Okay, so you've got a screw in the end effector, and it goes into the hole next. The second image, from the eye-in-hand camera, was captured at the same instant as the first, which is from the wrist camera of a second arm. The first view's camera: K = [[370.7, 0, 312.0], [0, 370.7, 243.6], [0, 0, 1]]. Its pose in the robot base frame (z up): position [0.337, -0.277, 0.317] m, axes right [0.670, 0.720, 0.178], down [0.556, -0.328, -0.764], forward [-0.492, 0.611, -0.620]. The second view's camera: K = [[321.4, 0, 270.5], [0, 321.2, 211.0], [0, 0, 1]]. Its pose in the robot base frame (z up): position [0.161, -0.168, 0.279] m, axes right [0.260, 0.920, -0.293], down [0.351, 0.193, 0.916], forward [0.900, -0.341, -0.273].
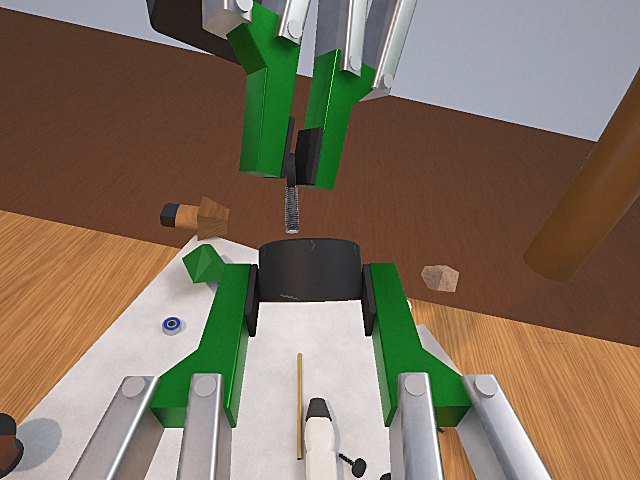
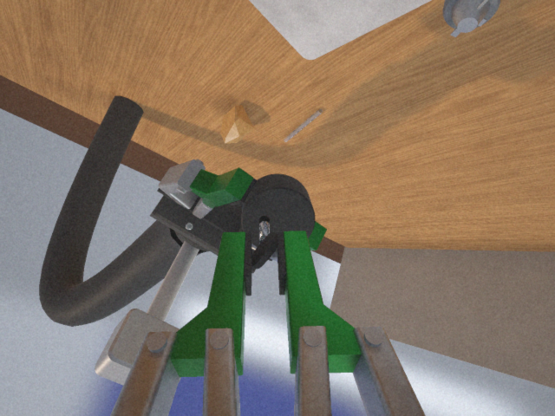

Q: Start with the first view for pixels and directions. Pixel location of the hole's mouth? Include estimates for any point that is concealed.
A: (292, 246)

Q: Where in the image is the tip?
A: (292, 232)

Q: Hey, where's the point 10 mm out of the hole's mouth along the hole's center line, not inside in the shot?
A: (291, 213)

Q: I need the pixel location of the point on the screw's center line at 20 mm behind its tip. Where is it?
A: (291, 168)

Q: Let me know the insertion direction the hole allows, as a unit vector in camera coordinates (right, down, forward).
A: [0.03, 0.98, -0.18]

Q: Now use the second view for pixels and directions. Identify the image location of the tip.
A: (264, 225)

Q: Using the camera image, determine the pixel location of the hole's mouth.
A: (264, 220)

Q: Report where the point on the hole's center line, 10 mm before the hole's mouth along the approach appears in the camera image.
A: (264, 232)

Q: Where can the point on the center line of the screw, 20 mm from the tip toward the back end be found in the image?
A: (264, 253)

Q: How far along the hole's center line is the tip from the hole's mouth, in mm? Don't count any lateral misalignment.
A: 4 mm

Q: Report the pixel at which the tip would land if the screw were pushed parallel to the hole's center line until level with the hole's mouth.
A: (264, 220)

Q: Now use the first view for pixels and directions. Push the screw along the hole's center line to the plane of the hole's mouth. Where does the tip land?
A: (292, 246)

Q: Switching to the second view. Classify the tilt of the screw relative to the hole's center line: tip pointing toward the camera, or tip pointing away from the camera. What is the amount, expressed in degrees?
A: 0 degrees

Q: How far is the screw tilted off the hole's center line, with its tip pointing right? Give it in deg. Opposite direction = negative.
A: 0
